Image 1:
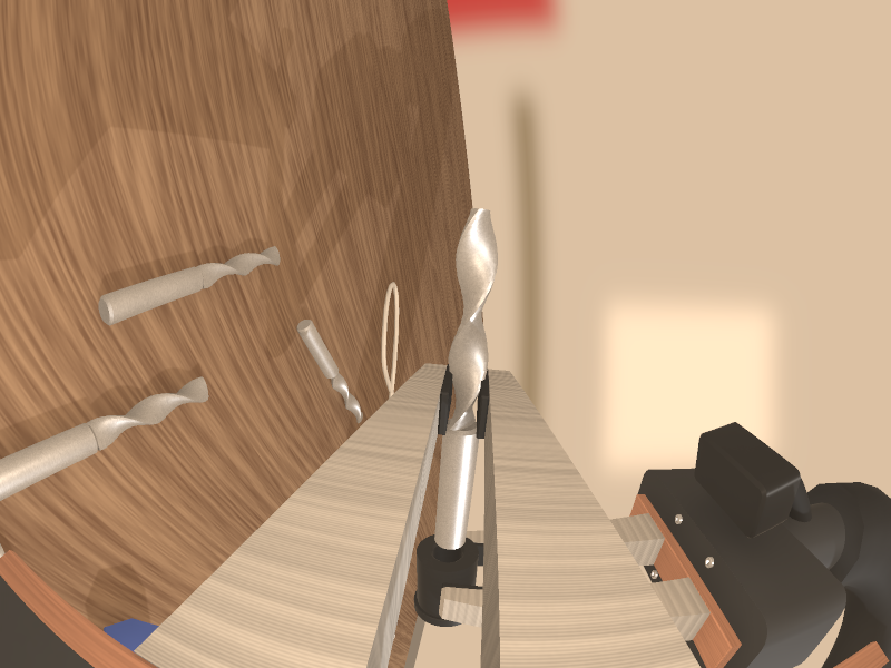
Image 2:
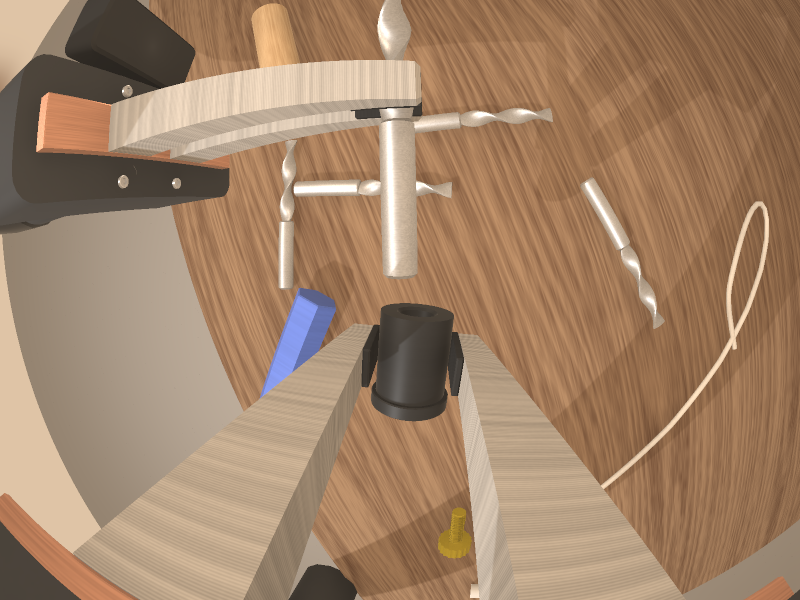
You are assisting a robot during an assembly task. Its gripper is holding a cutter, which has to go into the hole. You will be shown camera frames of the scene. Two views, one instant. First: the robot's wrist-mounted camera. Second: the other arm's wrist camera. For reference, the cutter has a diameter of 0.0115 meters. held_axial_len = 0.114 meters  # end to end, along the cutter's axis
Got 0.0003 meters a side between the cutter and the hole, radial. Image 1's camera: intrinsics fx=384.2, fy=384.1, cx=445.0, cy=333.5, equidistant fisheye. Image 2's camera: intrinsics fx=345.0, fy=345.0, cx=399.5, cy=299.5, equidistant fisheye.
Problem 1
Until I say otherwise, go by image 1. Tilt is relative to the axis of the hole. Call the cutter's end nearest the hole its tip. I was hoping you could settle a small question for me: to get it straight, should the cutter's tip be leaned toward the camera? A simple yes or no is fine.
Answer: Yes

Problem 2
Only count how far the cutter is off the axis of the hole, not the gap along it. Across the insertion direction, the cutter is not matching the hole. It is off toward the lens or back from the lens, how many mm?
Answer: Toward the lens, 7 mm.

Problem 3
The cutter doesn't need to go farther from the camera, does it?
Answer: Yes, it does.

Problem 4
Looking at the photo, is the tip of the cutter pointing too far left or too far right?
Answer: It's pointing too far left.
